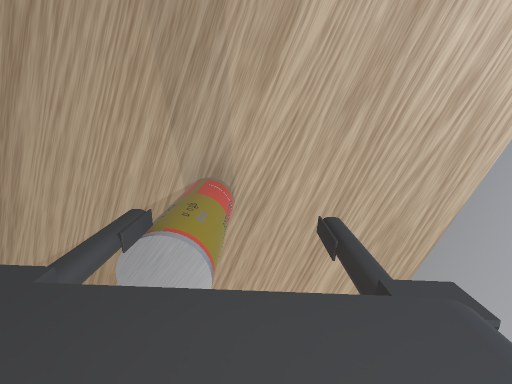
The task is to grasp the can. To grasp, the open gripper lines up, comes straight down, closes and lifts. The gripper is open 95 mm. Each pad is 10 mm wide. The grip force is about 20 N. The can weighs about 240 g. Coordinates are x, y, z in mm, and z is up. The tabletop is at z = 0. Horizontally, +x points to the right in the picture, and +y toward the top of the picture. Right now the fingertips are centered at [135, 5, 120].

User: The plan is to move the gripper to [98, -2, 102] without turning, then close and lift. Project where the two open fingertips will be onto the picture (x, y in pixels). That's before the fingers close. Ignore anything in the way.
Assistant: [108, 216] and [252, 222]

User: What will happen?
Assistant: It slips out as the fingers close.
